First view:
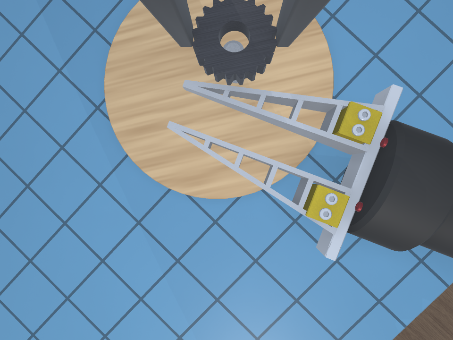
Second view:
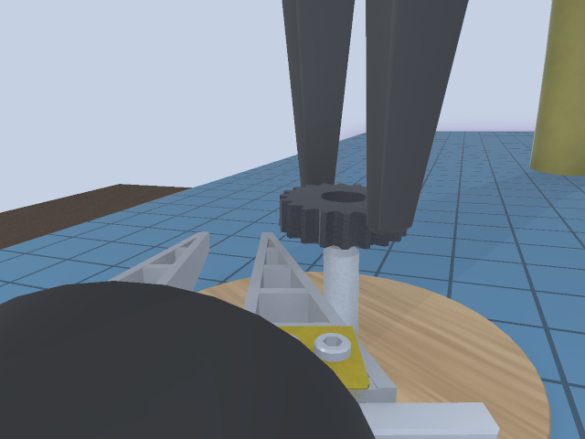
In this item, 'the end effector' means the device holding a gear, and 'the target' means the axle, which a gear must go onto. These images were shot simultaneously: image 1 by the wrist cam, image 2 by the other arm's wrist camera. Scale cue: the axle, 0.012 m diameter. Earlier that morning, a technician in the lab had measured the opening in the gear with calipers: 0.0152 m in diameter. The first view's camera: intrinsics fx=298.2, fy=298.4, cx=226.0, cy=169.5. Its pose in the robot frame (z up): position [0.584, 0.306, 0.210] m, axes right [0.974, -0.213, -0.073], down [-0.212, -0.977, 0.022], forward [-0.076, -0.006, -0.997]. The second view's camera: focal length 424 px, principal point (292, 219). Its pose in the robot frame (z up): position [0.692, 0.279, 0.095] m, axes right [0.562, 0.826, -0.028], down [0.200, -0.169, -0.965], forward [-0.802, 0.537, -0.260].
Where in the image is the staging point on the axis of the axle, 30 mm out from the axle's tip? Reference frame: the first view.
(229, 24)
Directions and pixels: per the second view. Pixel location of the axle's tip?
(341, 245)
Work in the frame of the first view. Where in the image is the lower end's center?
(234, 45)
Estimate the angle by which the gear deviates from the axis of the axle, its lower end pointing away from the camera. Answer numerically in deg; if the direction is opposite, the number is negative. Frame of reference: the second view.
1.5
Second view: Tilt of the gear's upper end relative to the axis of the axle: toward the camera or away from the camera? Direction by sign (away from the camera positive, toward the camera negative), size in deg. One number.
-1.5
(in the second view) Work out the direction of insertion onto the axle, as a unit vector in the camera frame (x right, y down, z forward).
[0.03, 0.97, 0.26]
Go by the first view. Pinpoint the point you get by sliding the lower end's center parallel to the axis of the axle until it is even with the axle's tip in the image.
(235, 50)
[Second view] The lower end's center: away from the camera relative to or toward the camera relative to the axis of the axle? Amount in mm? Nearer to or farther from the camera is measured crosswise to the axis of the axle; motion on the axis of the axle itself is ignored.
Toward, 1.1 mm
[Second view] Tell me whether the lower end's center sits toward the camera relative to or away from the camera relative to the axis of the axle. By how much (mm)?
Toward, 1.1 mm
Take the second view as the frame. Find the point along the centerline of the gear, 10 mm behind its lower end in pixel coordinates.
(343, 197)
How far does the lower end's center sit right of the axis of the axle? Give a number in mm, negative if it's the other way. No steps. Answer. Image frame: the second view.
0.4
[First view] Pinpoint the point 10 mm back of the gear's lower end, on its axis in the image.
(234, 36)
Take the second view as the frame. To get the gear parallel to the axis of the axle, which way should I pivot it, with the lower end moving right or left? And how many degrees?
Right, 2.3°
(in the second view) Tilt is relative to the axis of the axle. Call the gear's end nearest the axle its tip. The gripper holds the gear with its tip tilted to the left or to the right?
The tip is tilted to the left.
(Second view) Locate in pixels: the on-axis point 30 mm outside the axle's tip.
(341, 155)
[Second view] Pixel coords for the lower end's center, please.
(342, 227)
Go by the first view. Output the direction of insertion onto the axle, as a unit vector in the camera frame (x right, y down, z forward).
[0.07, -0.02, 1.00]
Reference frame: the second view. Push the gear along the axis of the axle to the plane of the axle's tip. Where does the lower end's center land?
(342, 246)
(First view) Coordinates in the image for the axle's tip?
(233, 50)
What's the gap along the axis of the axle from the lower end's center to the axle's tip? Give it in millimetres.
6.7 mm
